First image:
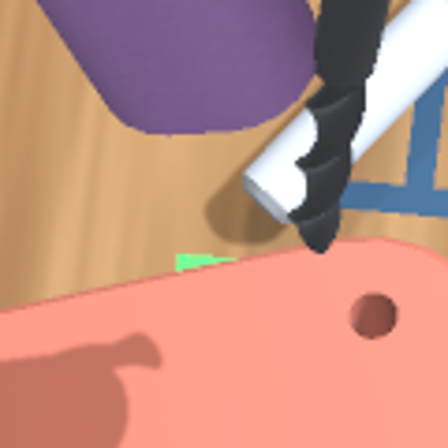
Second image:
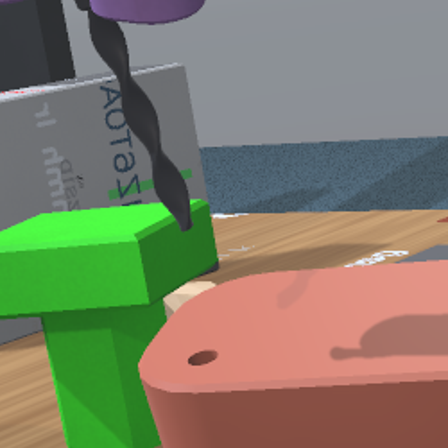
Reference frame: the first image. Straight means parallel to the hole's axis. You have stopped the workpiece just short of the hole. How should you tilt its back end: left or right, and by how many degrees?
Left, 8.7°
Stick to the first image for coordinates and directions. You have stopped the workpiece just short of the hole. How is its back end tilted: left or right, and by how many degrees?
Right, 8.7°
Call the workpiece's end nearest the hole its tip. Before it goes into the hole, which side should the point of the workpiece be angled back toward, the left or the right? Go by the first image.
It should be angled back toward the right.
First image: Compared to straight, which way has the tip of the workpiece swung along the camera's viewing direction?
Away from the camera
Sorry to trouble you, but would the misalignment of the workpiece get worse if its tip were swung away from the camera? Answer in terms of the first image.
Yes
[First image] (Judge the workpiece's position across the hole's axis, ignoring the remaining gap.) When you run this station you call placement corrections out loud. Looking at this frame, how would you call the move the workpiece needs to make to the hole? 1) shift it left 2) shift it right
2
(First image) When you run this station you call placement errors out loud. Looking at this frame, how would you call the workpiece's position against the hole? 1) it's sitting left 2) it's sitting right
1
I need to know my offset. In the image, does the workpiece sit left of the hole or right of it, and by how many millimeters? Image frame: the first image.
Left of it, 3.1 mm
